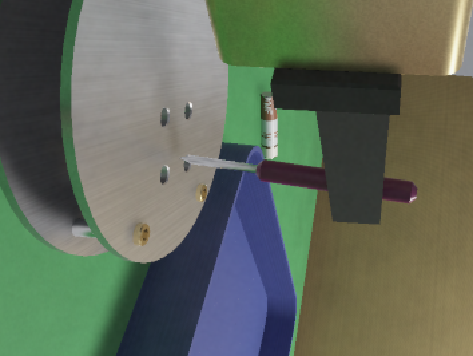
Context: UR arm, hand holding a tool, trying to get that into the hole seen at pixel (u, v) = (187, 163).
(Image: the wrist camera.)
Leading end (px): [180, 157]
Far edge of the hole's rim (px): [190, 163]
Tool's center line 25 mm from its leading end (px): [255, 169]
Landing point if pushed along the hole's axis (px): [176, 157]
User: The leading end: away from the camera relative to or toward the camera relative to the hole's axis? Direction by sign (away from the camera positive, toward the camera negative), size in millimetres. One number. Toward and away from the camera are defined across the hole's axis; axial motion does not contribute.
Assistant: -9.6
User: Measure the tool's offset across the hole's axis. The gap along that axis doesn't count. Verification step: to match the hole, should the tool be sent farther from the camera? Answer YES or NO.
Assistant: YES
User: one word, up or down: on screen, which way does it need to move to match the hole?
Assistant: down
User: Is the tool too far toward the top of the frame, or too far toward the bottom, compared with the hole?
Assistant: Too far toward the top
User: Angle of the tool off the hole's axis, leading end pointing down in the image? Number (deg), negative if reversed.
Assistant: -3
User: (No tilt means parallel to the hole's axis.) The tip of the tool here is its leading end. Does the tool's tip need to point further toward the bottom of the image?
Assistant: Yes
